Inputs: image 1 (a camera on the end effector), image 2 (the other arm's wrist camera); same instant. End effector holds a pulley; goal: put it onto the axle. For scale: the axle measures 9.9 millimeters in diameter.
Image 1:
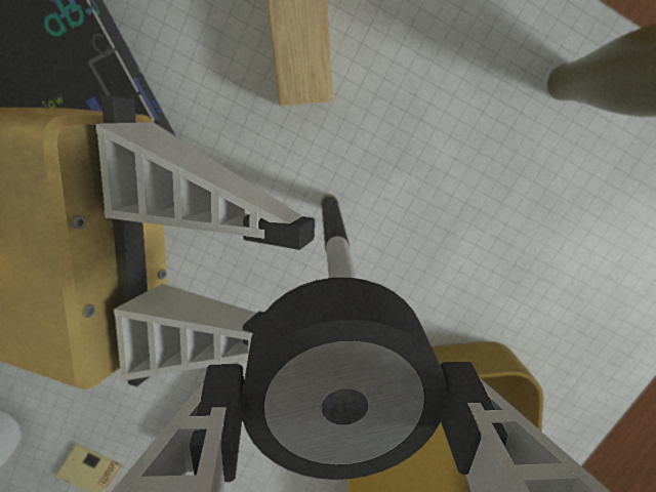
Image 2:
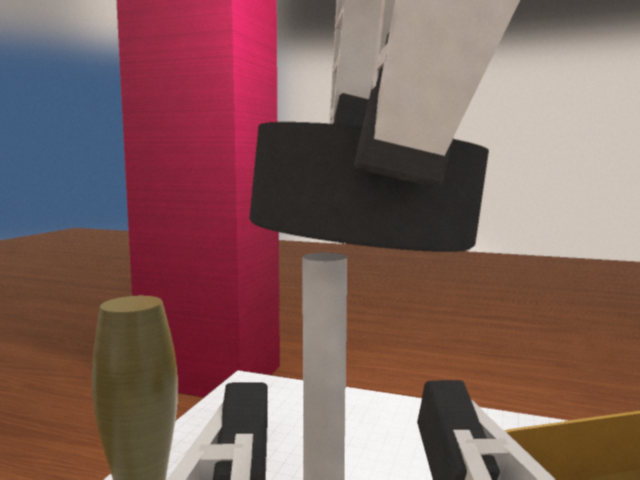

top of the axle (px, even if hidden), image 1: (350, 319)
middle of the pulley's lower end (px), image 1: (337, 352)
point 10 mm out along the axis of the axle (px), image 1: (353, 337)
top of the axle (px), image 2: (324, 256)
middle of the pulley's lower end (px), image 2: (360, 233)
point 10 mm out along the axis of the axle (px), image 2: (325, 211)
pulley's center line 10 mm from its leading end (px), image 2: (365, 186)
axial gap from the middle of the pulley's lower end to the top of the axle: 0.0057 m
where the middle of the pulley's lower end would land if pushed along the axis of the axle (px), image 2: (359, 259)
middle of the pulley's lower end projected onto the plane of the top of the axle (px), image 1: (336, 342)
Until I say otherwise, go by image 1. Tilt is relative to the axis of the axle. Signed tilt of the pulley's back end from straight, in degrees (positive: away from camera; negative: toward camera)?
+6.7°
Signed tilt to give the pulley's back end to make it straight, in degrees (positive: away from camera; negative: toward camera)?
-6.7°
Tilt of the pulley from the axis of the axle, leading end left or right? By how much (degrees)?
left, 1.0°
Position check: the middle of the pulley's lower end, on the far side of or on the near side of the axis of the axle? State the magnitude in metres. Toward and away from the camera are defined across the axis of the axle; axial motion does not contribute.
far side, 0.0066 m
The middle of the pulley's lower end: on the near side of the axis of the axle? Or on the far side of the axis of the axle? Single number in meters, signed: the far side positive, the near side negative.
0.0066
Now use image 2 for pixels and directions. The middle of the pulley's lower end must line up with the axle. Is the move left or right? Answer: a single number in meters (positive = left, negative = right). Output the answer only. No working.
0.0077
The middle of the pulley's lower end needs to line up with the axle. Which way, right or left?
left
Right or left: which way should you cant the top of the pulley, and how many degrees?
Left, 6.1 degrees
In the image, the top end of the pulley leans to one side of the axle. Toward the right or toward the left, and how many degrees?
Toward the right, 6.1°
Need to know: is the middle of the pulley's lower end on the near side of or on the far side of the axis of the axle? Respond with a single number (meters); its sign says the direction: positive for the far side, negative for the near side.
-0.0024
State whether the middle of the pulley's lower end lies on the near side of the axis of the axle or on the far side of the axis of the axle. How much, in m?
near side, 0.0024 m
